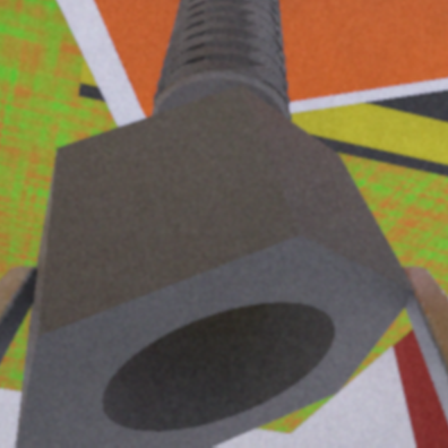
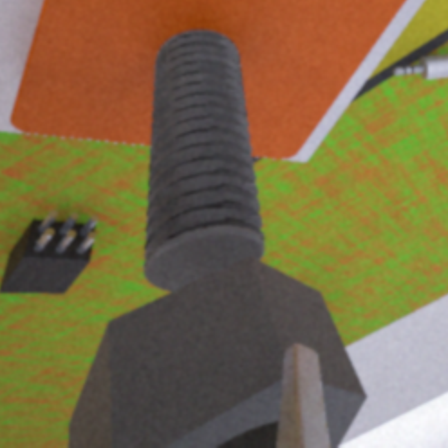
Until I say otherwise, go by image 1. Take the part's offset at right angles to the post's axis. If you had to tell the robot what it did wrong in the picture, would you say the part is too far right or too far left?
I'd say it's too far left.
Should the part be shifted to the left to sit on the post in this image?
No
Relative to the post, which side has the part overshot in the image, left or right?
Left
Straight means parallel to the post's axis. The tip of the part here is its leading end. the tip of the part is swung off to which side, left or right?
left
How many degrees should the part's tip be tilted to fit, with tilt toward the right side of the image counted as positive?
15°
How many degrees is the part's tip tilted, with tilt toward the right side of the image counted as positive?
-15°
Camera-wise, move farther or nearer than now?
Nearer
